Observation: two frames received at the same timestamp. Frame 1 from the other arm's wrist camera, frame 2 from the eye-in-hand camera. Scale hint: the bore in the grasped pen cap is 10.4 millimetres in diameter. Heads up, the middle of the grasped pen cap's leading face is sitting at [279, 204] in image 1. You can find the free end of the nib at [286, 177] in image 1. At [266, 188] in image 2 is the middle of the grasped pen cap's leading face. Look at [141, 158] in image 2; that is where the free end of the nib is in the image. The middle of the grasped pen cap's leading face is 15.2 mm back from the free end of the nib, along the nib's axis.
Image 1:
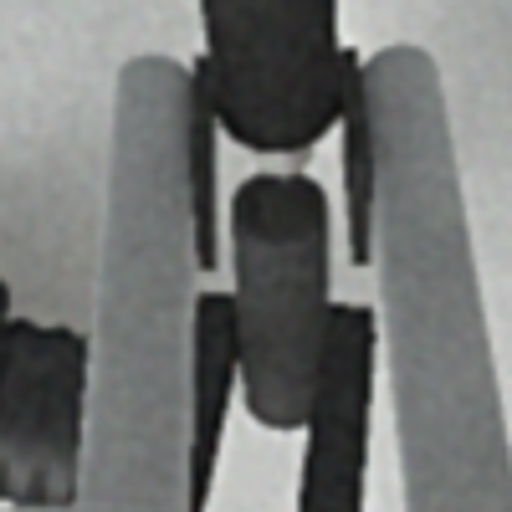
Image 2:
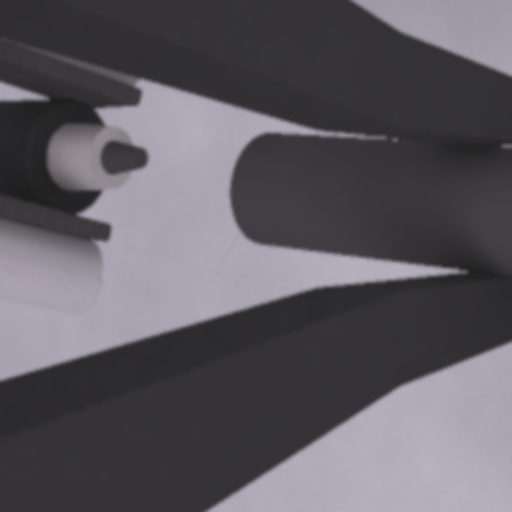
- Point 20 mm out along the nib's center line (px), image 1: [296, 268]
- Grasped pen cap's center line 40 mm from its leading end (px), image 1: [285, 367]
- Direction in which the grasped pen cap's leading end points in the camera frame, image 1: [-0.04, -0.68, -0.73]
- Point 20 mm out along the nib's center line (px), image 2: [260, 160]
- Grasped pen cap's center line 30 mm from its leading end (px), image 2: [471, 207]
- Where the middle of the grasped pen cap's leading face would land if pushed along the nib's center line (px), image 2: [178, 185]
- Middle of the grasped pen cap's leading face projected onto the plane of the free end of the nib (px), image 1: [271, 133]

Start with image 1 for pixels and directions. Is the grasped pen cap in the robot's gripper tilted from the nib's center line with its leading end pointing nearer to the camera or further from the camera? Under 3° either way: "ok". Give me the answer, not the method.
ok

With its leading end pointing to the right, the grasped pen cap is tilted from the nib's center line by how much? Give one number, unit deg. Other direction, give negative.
3

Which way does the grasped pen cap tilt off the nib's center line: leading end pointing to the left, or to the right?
Right

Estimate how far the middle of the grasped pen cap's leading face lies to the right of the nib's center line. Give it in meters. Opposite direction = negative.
-0.001

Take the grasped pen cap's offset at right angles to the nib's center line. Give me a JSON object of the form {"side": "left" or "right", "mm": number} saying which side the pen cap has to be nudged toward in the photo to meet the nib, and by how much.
{"side": "right", "mm": 1}

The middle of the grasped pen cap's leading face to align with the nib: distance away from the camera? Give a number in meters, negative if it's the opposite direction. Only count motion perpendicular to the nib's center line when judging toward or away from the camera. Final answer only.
-0.008

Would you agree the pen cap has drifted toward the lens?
No

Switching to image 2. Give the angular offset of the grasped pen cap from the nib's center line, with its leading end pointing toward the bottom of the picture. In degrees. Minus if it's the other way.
-2

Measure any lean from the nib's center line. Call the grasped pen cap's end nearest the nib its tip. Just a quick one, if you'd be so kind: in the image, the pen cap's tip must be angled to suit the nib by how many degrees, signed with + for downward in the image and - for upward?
+2°
